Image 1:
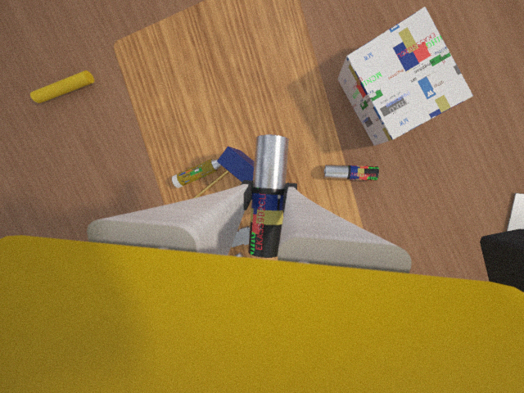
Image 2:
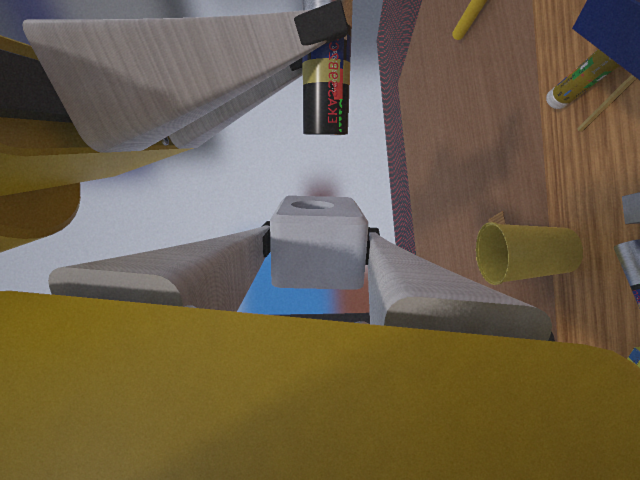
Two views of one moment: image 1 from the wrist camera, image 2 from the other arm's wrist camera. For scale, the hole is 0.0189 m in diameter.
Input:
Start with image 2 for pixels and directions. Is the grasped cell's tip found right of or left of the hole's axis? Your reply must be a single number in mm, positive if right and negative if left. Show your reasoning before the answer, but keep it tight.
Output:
Tip at (325, 134), hole at (312, 204)
Gap along the axis ≈ 29.0 mm
Pushed straight in, it lands at (323, 204)
Its miss has a component of 10.5 px right
Scale that way ≈ 2.28 px/mm
Offset = 10.5 / 2.28 = 4.6 mm
Answer: 4.6
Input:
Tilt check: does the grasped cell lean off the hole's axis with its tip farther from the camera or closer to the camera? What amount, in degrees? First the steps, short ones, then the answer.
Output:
If it were straight, the grasped cell would be seen about 91° from end-on
It's seen about 91° from end-on
Its tail end leans 91 - 91 = 0°
Answer: 0°
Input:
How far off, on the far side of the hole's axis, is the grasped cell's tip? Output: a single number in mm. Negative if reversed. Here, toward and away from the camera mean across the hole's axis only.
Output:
0.0
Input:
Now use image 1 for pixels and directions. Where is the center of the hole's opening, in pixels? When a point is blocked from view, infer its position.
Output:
(259, 307)
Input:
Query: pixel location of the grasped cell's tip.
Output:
(264, 253)
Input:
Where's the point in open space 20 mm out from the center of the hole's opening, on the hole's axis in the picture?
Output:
(262, 271)
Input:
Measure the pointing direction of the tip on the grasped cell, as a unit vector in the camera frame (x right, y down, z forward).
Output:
[-0.07, 1.00, 0.05]
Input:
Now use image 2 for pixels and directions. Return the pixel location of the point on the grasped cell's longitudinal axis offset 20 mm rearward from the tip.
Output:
(326, 80)
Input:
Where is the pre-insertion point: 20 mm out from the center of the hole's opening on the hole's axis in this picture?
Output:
(313, 157)
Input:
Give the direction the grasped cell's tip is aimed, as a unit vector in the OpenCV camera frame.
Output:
[-0.01, 0.95, 0.31]
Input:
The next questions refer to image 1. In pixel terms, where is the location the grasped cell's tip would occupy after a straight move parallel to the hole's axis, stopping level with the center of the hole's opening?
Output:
(261, 303)
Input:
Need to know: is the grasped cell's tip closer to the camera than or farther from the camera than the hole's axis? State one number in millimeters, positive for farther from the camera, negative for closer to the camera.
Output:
4.6
